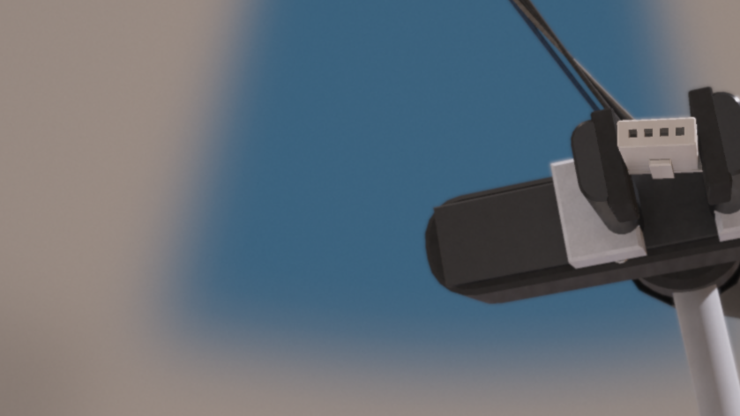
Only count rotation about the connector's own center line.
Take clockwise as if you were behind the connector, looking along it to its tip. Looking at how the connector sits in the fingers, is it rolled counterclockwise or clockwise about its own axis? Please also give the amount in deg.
10° counterclockwise
